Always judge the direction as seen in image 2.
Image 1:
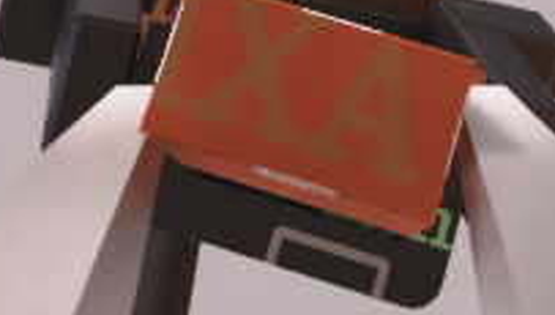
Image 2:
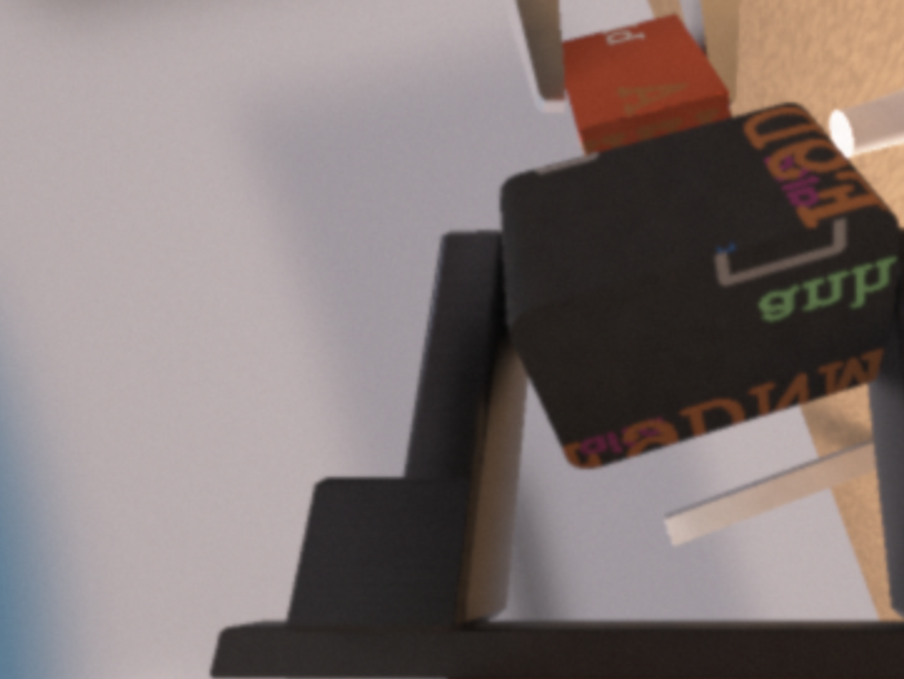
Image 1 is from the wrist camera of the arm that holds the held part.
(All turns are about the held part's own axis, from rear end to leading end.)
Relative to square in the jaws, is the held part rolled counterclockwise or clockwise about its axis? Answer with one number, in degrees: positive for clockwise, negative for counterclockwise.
-17
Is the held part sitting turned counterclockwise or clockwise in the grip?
Counterclockwise
